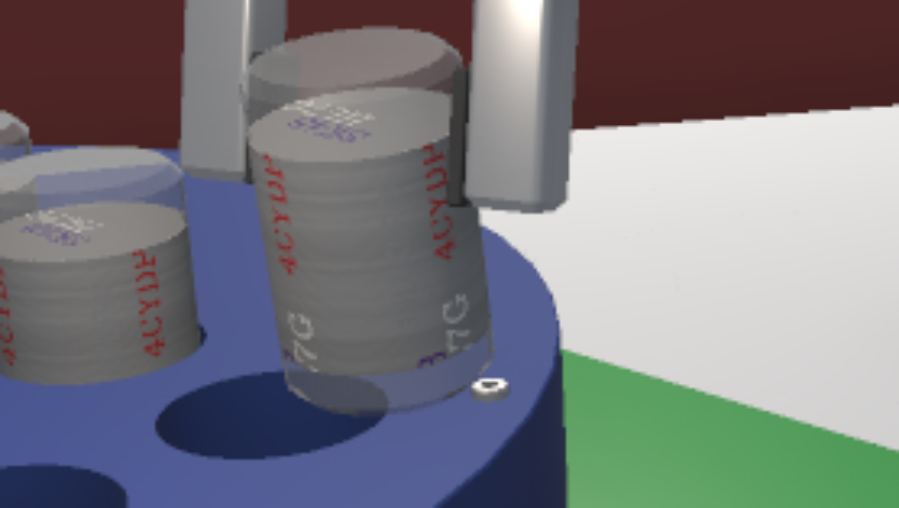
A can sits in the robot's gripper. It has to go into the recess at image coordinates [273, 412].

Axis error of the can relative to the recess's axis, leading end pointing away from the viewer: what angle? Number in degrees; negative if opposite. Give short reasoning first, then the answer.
Leading end at [391, 373]
30 mm back along its center line: [366, 183]
If it were straight, that would be at [377, 177]
The difference has a component of 4.6 px toward the viewer
At about 1.89 px/mm, that's 4.6 / 1.89 = 2.4 mm
Its back end leans asin(2.4 / 30) = 5° that way, so its leading end points away from the viewer
Answer: +5
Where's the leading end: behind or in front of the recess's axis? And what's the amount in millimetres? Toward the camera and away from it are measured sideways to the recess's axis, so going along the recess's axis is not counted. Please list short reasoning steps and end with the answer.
Leading end at [391, 373], recess at [273, 412]
Gap along the axis ≈ 1.5 mm
Pushed straight in, it lands at [392, 382]
Its miss has a component of 18.7 px away from the viewer
Scale that way ≈ 2.54 px/mm
Offset = 18.7 / 2.54 = 7.4 mm
Answer: behind, 7.4 mm
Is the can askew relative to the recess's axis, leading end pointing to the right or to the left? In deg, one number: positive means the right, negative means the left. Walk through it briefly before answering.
Leading end at [391, 373]
30 mm back along its center line: [366, 183]
If it were straight, that would be at [377, 177]
The difference has a component of 12.2 px to the left
At about 7.12 px/mm, that's 12.2 / 7.12 = 1.7 mm
Its back end leans asin(1.7 / 30) = 3° that way, so its leading end points to the right
Answer: +3
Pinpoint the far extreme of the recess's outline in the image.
[273, 371]
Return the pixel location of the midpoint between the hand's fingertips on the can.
[367, 193]
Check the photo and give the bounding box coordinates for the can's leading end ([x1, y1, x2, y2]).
[300, 333, 481, 415]
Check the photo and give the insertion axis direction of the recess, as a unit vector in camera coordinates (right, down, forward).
[0.02, 0.95, 0.31]
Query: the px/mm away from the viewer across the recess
2.6
